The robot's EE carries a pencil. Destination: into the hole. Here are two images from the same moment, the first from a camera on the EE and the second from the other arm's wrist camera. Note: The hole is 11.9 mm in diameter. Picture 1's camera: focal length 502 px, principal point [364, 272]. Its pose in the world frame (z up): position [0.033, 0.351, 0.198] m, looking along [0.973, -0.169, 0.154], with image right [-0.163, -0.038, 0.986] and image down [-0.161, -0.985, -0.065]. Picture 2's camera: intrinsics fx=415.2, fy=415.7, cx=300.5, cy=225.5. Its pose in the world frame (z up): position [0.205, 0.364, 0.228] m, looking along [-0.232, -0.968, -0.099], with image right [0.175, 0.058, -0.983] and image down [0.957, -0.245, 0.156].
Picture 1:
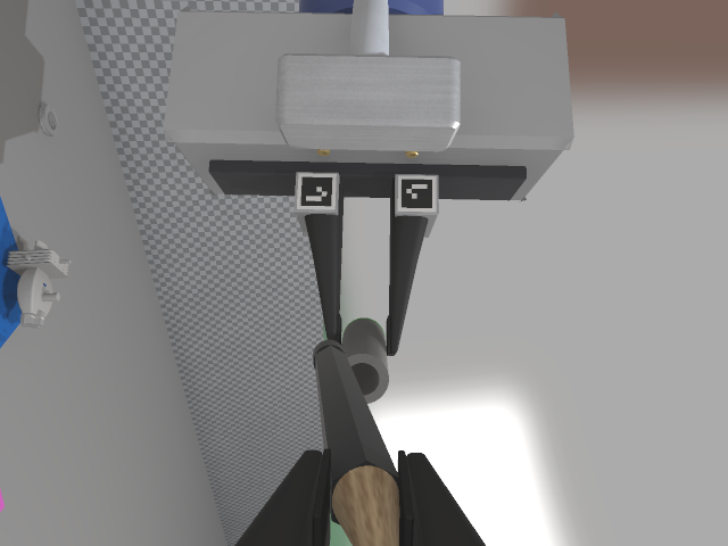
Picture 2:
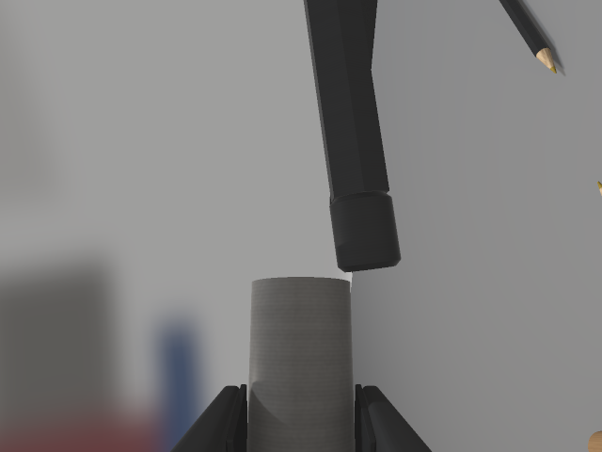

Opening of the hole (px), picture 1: [362, 379]
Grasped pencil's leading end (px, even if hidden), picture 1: [328, 354]
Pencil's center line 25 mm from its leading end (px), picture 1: [332, 371]
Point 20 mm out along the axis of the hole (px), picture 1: [361, 403]
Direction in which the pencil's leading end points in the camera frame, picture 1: [-0.12, -0.03, 0.99]
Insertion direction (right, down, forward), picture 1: [0.01, -0.17, 0.99]
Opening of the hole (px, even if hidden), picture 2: [301, 283]
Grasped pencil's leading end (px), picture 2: [369, 269]
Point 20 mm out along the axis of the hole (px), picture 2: [301, 183]
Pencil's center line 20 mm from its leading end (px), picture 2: [353, 154]
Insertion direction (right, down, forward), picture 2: [0.00, 0.97, -0.25]
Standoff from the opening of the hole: 1 mm
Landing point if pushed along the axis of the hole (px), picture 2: [370, 277]
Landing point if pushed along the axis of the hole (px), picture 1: [328, 353]
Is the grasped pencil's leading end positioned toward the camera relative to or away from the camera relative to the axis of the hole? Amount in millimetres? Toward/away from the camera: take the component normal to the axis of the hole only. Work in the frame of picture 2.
Toward, 8 mm
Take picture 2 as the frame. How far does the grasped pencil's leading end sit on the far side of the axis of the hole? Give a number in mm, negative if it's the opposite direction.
-8
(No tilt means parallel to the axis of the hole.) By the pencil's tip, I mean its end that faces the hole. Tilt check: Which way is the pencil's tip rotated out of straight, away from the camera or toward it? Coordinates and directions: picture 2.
The tip is rotated 9° away from the camera.
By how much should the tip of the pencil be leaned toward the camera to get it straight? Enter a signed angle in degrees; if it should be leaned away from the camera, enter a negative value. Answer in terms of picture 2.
9°
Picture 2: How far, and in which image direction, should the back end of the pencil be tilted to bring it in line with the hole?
7° to the right
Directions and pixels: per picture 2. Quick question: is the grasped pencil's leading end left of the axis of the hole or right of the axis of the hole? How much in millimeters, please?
Right, 12 mm
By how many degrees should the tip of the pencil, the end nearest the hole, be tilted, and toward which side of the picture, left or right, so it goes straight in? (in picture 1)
6° to the right
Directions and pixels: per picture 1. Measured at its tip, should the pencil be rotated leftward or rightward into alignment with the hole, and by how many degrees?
Rightward, 6°
